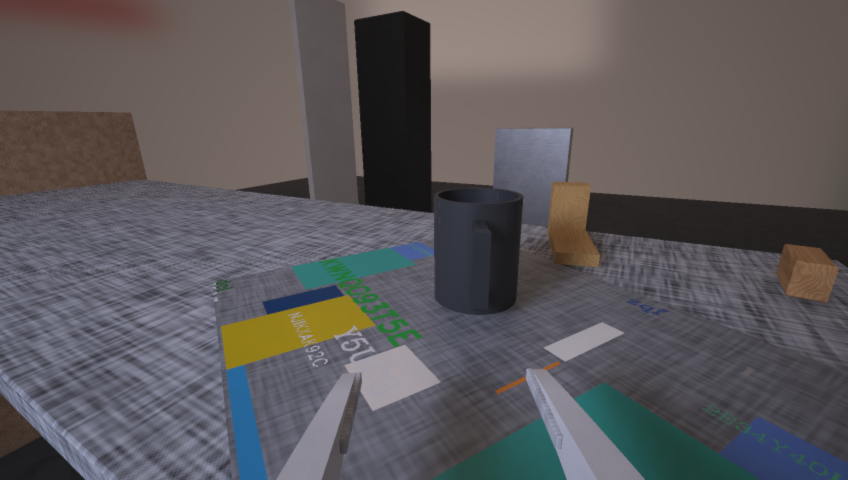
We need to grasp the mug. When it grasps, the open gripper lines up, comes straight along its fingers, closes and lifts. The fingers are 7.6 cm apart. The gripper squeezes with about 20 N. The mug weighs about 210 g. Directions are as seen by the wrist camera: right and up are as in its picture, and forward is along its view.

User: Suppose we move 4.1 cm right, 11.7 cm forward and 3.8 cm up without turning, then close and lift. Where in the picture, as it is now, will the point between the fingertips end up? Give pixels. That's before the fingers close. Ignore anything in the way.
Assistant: [488, 271]

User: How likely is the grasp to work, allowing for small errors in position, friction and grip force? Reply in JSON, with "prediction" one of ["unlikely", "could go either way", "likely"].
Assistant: {"prediction": "likely"}

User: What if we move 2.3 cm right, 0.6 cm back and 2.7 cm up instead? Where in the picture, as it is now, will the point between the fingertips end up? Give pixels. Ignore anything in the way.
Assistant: [495, 319]

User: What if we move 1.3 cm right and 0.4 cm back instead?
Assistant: [473, 378]
